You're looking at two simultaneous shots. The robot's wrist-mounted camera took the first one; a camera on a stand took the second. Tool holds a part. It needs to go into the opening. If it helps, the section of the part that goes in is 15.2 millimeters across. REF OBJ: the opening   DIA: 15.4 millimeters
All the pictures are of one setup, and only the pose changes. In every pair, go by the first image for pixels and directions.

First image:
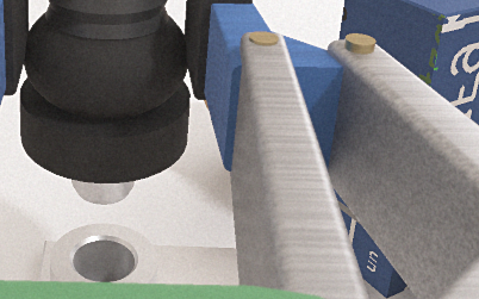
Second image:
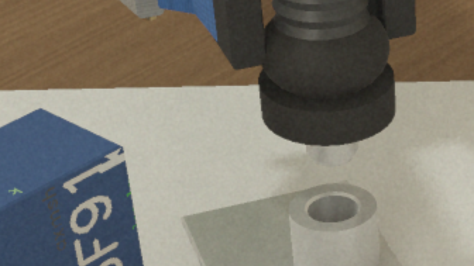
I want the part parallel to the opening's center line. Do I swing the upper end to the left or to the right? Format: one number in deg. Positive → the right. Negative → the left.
0
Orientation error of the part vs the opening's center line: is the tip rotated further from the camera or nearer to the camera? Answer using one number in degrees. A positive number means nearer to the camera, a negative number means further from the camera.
0
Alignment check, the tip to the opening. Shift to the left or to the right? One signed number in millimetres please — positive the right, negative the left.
0.6
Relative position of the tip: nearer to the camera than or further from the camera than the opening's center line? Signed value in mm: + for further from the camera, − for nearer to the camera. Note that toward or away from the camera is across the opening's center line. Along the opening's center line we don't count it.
1.7

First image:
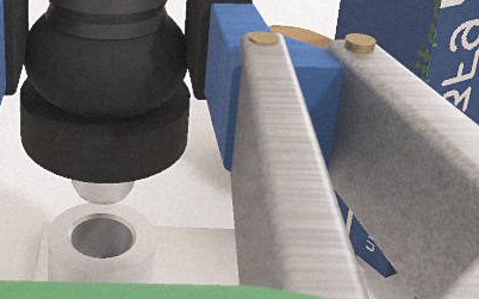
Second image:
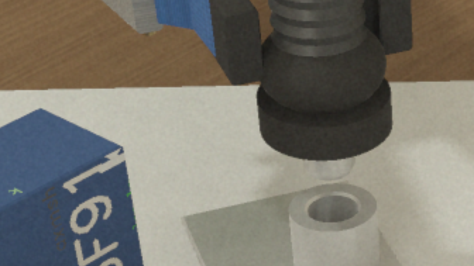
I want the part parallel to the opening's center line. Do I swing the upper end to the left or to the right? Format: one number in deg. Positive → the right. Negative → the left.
0
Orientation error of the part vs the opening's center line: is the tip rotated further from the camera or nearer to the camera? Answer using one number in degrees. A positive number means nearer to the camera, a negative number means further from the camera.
0
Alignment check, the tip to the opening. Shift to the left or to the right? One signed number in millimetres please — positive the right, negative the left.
0.0
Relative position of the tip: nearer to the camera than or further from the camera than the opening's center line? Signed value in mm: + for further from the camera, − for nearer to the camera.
0.0

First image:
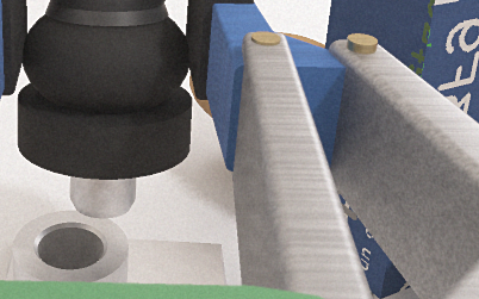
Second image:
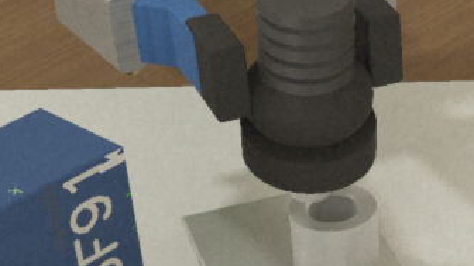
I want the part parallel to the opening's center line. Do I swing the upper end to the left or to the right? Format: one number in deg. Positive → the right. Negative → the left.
0
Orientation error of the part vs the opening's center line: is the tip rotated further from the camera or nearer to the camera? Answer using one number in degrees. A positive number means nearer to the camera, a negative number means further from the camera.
9
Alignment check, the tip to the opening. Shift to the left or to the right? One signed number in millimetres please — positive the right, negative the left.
-7.2
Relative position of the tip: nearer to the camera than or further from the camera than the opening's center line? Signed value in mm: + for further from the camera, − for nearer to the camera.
1.7

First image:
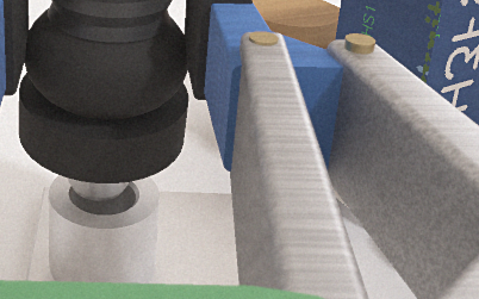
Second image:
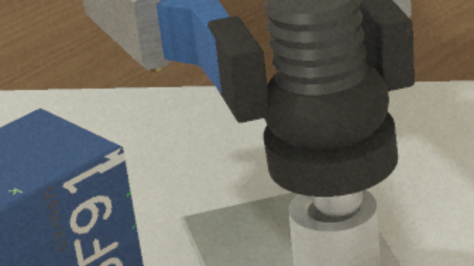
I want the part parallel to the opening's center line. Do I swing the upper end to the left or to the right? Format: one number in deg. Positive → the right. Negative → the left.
-2
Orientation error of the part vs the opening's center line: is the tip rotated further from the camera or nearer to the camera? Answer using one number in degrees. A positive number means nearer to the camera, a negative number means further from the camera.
-2
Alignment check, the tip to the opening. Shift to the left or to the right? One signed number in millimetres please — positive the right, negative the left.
1.5
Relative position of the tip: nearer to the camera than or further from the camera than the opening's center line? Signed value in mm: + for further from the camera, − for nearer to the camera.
1.7
